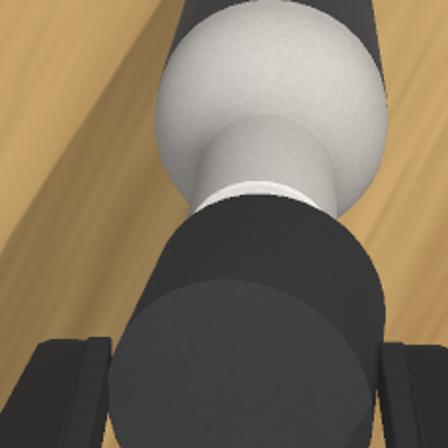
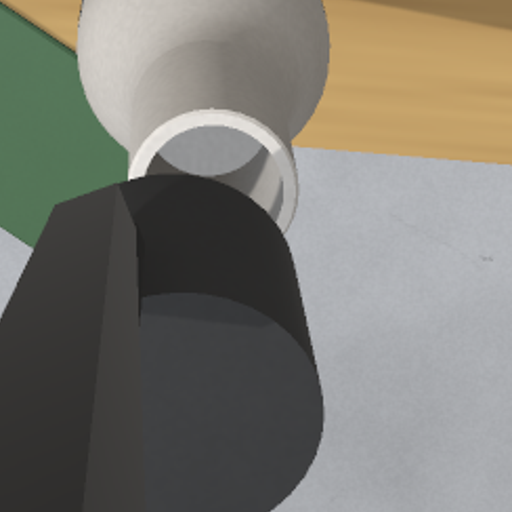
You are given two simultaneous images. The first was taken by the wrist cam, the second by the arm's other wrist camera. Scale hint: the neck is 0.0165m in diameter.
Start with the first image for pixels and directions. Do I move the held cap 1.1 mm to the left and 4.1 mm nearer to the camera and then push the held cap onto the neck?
No. That move goes the wrong way. Swing the held cap's back end 6.3° to the right, pivoting on its leading end. Shift the held cap 1.1 mm to the left and 4.1 mm further from the camera. Then push it straight on.
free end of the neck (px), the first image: [259, 257]
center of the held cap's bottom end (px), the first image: [267, 304]
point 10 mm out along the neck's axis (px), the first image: [255, 304]
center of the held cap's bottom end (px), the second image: [168, 285]
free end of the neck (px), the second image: [213, 192]
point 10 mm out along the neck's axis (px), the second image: [216, 241]
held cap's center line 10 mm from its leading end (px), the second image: [174, 361]
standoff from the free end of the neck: 17.7 mm
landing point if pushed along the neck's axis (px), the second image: [168, 193]
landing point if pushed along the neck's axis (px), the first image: [273, 220]
